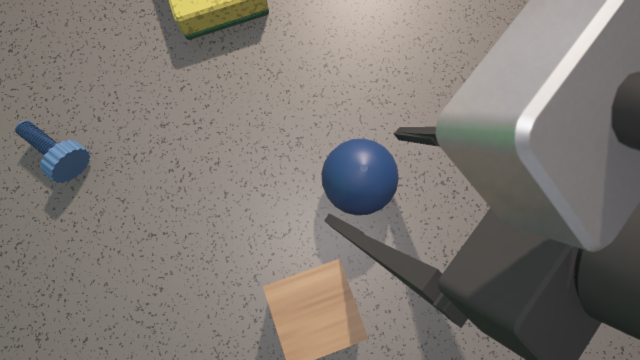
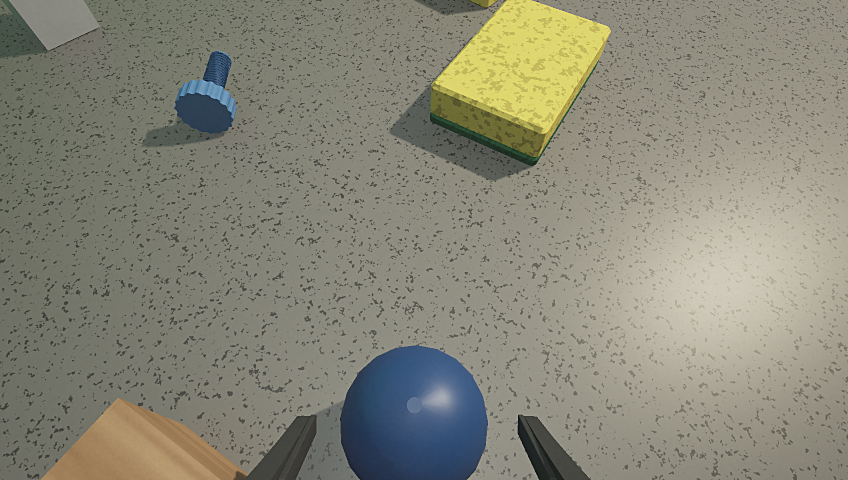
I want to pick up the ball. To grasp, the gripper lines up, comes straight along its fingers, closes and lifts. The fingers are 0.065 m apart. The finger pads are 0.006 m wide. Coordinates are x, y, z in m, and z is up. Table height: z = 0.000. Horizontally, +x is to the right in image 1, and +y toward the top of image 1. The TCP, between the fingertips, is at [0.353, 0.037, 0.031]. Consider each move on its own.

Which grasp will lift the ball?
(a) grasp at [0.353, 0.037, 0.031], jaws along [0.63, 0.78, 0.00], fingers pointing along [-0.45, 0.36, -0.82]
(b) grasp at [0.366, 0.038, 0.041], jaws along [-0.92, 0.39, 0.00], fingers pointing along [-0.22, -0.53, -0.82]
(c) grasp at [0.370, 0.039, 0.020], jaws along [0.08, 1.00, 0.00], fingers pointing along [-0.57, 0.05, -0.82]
(a)
